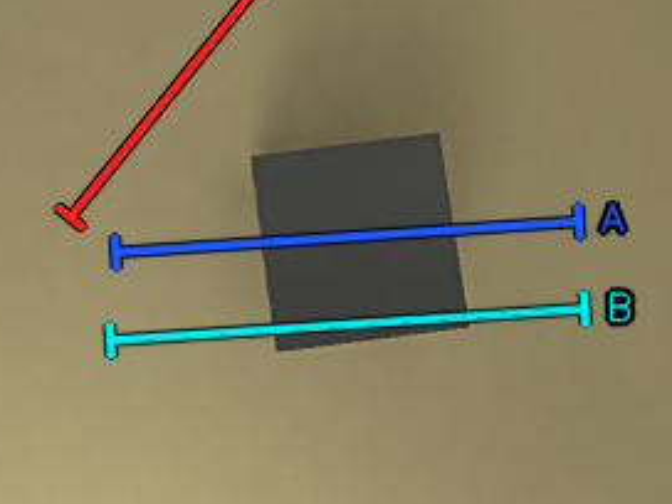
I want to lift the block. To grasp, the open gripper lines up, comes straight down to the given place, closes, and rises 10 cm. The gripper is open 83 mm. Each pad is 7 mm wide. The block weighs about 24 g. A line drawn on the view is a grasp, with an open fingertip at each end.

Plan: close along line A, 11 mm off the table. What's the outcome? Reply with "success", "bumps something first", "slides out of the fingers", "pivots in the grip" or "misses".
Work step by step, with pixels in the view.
Open fingertips: [115, 252] and [579, 221]
Way in: clear.
The fingers overlap it by 17 mm from their tips.
Width at the pads: 31 mm
Once gripped, the pads press on it head-on.
Weight: about 24 g
Center of mass: [349, 237], 0 mm horizontally from the middle of where it's gripped
The pads can hold that.
Answer: success
